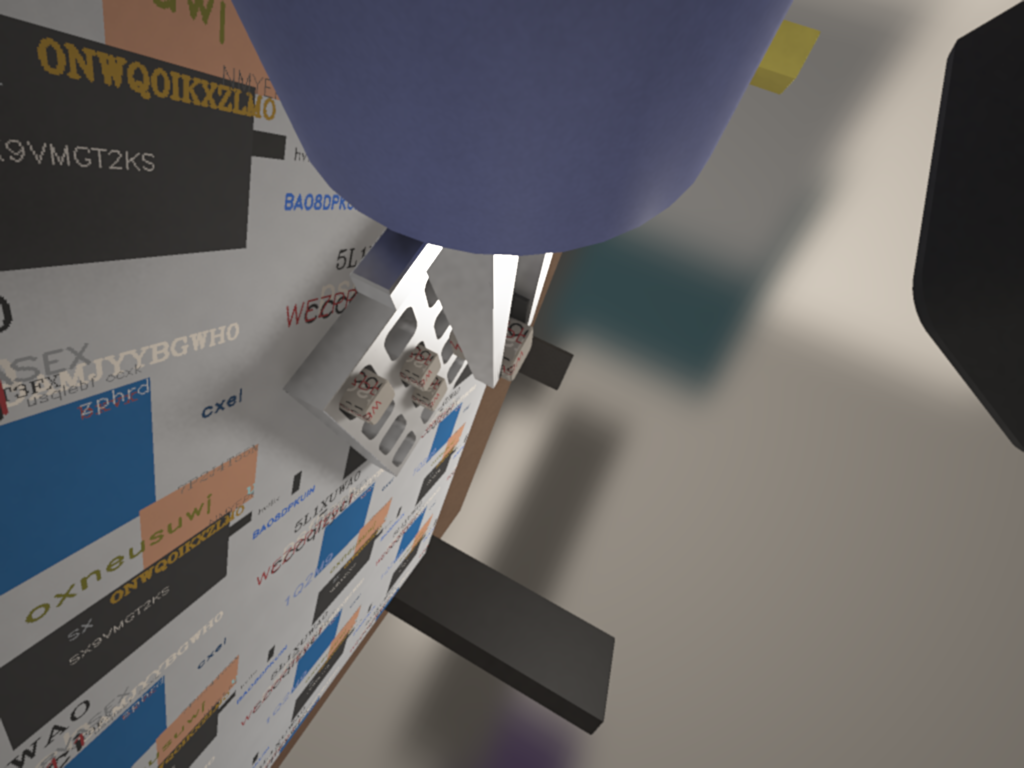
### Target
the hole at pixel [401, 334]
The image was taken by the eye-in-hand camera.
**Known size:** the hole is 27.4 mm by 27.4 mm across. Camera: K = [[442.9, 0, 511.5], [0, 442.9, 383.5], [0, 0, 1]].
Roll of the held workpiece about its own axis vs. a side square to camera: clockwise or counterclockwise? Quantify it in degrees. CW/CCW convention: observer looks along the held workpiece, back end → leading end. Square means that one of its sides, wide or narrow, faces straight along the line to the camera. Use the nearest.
Clockwise, 23°

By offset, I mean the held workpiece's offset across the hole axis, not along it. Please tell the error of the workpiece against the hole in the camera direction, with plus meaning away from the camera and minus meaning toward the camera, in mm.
-36.7 mm

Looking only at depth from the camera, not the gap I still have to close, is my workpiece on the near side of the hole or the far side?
It's on the near side.

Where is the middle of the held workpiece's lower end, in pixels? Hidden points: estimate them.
(461, 327)

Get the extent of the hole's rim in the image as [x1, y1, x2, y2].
[381, 301, 419, 365]

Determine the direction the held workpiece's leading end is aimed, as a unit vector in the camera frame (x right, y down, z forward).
[-0.89, -0.42, 0.16]

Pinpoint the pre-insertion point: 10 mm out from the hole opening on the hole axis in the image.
(417, 341)

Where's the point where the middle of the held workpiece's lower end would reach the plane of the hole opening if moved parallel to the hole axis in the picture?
(385, 290)

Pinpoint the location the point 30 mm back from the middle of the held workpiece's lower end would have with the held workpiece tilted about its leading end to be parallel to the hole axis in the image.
(521, 355)

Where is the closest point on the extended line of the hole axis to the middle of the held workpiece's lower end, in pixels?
(466, 366)
